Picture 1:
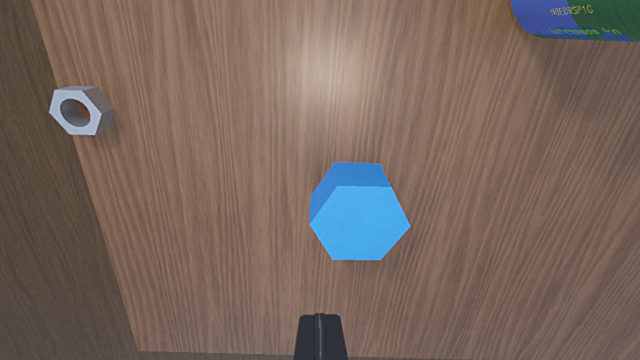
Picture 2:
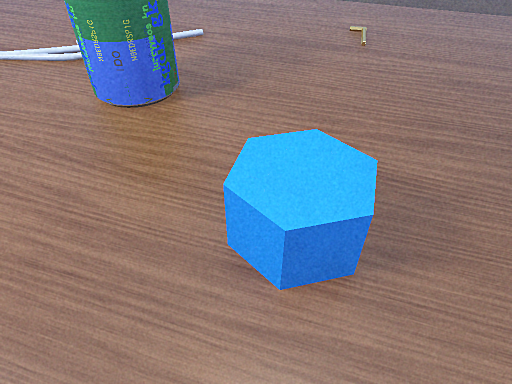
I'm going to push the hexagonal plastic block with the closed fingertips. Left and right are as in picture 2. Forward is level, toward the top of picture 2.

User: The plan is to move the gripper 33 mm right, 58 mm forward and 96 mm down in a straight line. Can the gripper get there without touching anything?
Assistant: Yes
